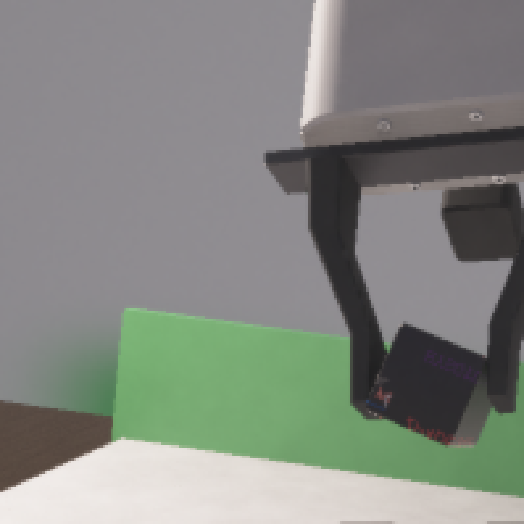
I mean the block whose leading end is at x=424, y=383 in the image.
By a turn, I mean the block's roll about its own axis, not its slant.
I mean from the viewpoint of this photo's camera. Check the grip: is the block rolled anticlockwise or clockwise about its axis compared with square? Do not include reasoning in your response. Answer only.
clockwise
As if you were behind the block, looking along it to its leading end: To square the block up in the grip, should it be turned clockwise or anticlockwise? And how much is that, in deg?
clockwise, 25.7°
